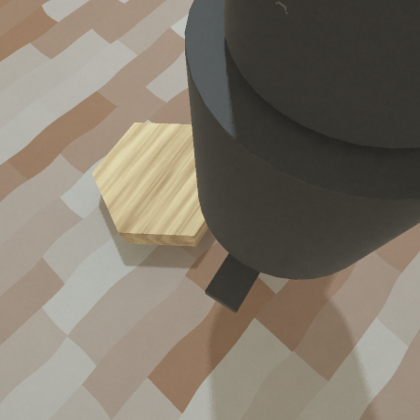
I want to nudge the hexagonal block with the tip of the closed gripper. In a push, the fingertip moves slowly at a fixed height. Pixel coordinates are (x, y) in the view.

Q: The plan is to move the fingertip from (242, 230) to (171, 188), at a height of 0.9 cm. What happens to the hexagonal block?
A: It slides along with almost no turn.
